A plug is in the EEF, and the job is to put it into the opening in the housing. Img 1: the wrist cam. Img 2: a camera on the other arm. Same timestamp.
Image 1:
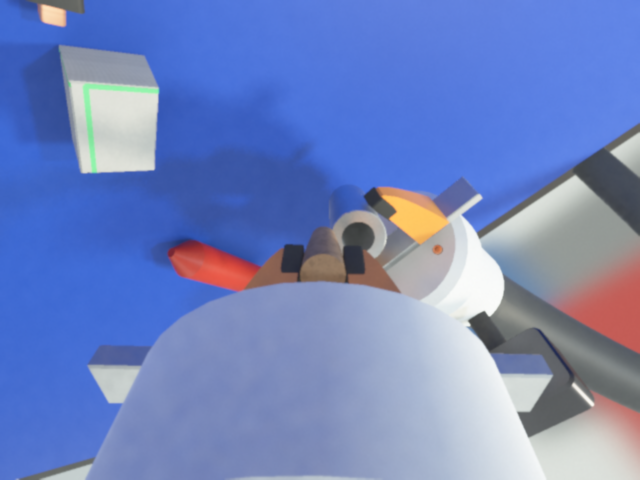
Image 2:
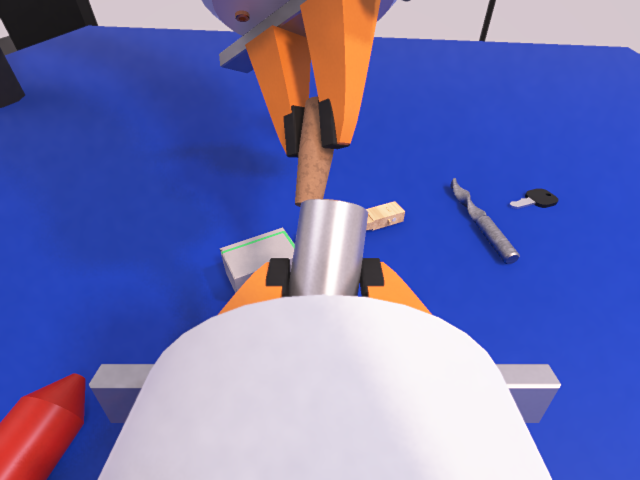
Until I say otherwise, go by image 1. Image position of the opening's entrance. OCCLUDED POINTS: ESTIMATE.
[358, 237]
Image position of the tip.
[323, 238]
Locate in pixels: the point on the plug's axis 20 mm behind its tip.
[323, 255]
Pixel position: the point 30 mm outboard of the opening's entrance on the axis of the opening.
[366, 266]
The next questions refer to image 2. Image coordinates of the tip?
[307, 206]
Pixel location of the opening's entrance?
[334, 207]
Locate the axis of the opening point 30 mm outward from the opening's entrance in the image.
[346, 120]
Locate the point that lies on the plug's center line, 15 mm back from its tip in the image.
[314, 165]
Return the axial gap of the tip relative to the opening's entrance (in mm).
1.5
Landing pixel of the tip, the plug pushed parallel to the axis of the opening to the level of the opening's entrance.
[307, 210]
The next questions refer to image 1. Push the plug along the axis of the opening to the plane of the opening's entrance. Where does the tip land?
[323, 236]
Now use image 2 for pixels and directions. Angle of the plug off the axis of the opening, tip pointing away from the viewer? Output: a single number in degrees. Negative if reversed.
0
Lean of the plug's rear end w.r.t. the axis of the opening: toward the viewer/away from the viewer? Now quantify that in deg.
0°
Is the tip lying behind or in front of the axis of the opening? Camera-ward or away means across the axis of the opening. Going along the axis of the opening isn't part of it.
Behind
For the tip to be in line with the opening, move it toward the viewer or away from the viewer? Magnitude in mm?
10.0 mm toward
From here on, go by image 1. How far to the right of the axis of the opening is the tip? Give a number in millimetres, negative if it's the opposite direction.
-13.3
